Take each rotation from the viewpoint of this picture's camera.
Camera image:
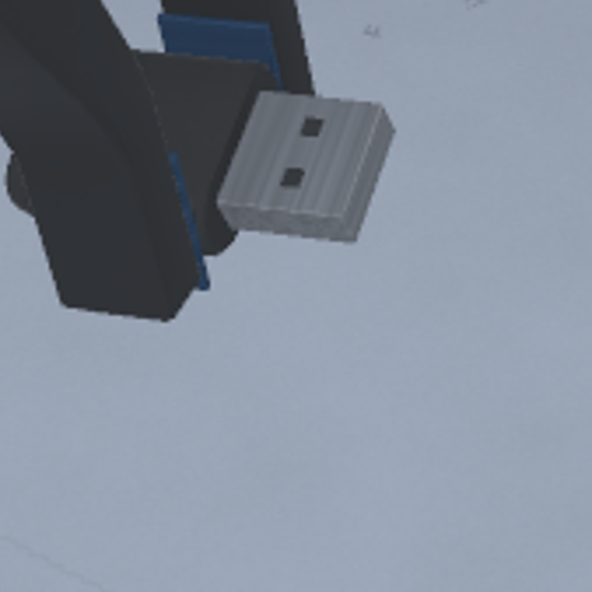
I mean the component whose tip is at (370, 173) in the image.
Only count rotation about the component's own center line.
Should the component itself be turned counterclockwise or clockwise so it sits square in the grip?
Clockwise
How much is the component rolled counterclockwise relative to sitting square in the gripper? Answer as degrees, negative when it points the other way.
19
